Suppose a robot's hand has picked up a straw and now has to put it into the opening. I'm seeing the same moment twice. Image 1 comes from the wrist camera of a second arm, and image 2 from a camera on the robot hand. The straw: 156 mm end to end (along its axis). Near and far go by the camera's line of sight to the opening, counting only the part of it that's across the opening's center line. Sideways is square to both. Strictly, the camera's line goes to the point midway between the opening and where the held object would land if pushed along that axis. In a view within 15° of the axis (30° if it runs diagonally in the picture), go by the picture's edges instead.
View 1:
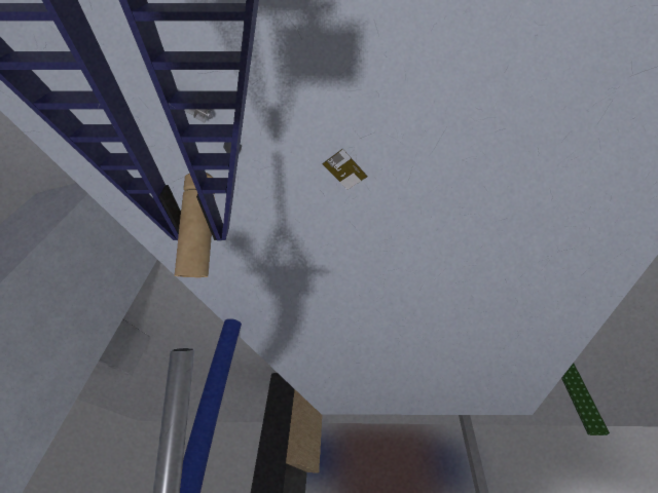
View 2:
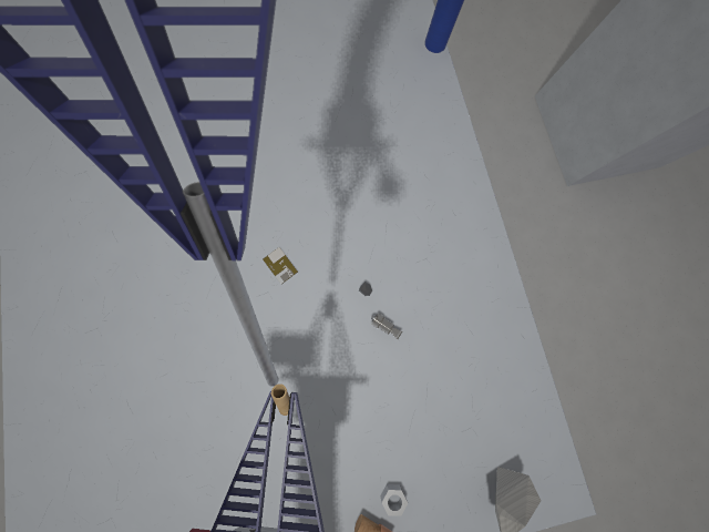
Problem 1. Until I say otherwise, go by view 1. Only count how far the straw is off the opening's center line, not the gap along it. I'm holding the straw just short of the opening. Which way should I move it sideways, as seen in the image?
Right.
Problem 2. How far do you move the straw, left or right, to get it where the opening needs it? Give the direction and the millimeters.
0.6 mm right
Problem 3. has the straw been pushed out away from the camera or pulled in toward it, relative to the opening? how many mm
pulled in toward the camera, 1.3 mm
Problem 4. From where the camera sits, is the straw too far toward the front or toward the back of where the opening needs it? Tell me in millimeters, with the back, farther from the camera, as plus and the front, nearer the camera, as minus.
-1.3 mm
